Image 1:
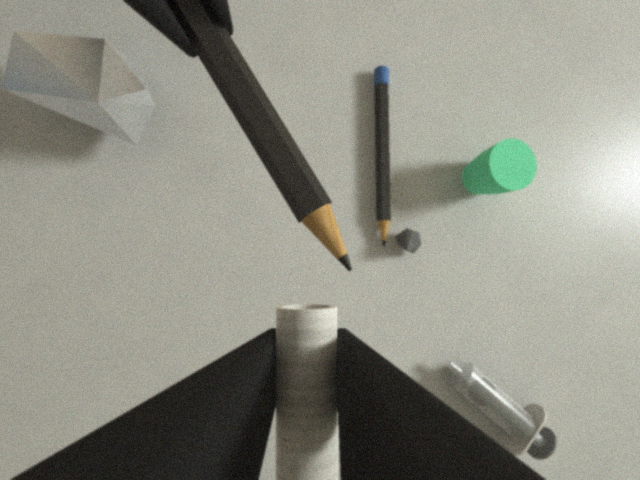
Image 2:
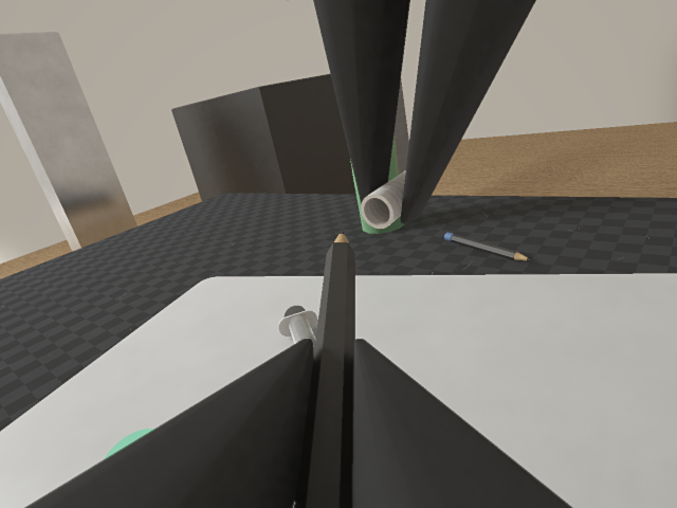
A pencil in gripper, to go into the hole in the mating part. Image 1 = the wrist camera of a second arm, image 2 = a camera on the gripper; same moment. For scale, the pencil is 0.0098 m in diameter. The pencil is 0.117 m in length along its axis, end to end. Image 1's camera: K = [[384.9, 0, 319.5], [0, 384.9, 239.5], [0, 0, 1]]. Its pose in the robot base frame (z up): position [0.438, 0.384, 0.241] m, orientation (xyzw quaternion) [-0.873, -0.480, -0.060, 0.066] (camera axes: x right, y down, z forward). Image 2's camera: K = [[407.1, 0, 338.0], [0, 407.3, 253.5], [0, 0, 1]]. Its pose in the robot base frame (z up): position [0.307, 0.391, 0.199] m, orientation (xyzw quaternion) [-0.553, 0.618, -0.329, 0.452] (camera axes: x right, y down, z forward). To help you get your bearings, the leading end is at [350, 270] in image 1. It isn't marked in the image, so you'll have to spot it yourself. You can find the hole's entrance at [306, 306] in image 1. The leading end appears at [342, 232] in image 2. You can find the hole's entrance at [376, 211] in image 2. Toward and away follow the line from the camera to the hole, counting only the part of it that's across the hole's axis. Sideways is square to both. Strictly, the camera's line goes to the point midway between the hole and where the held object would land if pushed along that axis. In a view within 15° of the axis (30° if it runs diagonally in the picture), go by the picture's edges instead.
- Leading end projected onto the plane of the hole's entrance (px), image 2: [353, 224]
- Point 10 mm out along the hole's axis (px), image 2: [363, 221]
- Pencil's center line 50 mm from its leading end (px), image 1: [247, 100]

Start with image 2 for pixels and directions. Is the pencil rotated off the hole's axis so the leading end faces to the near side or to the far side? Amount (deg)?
Far side, 25 degrees

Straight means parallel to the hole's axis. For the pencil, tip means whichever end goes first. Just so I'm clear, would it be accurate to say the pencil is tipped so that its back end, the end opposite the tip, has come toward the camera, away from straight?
Yes
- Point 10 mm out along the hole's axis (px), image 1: [306, 262]
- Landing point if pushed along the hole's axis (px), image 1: [351, 303]
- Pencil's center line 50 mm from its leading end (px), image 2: [337, 311]

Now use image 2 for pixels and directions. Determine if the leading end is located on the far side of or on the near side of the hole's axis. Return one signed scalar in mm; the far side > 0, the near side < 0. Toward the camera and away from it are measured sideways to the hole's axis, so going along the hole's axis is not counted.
13

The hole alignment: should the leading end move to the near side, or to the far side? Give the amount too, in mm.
Near side, 13 mm
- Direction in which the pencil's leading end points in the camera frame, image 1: [0.52, 0.85, -0.05]

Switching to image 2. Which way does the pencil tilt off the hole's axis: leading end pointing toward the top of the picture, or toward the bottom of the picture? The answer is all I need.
Up
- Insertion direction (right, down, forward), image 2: [0.54, -0.43, 0.72]
